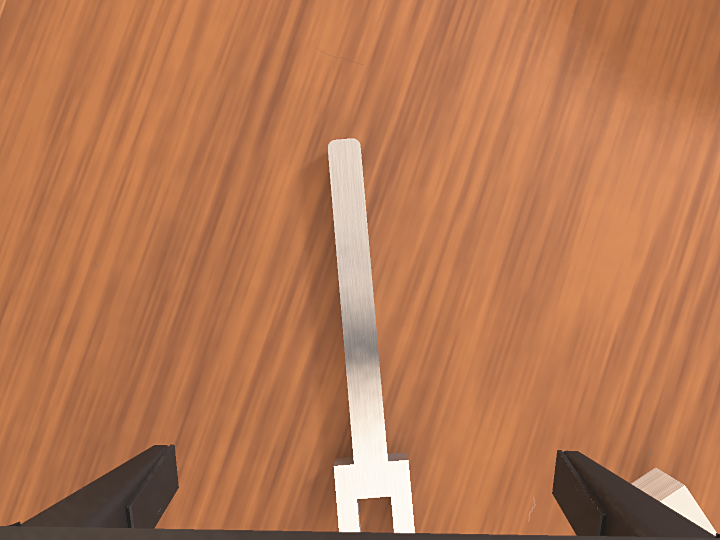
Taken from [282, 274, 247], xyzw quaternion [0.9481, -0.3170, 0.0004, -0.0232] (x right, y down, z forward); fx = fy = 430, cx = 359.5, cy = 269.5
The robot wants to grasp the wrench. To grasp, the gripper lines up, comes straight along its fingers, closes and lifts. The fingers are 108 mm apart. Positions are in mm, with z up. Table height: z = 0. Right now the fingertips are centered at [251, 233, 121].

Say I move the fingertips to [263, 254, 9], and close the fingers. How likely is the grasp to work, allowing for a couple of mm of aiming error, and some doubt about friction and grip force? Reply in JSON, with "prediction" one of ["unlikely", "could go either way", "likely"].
{"prediction": "could go either way"}
